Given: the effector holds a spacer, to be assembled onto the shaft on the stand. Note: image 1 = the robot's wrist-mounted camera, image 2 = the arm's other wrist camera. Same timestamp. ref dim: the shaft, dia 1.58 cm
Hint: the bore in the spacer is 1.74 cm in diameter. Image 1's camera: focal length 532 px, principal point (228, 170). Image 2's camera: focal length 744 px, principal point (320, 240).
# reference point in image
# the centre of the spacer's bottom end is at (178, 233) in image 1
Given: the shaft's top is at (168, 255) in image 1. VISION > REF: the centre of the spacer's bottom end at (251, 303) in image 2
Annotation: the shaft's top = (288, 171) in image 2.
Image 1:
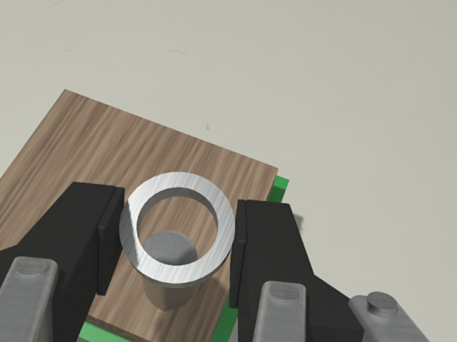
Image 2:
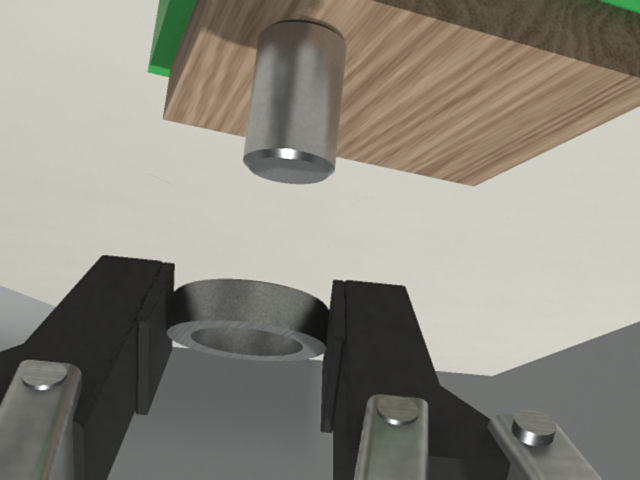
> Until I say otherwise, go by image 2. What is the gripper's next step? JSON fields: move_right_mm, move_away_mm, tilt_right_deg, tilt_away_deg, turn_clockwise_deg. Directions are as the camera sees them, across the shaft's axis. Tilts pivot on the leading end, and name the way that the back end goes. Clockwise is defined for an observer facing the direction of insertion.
{"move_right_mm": 3.5, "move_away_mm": 3.0, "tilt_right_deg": 0, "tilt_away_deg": 8, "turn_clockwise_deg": 0}
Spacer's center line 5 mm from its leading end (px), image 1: (177, 226)
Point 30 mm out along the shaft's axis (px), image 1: (164, 206)
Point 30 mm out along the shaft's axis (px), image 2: (268, 348)
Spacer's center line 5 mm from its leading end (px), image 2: (247, 334)
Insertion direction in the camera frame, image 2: [0.09, -0.97, 0.23]
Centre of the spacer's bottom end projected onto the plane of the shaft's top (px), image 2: (268, 163)
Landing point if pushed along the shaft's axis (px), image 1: (179, 268)

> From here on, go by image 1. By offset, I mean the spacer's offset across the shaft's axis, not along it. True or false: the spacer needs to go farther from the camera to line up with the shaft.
True

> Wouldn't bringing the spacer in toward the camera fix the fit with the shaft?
No
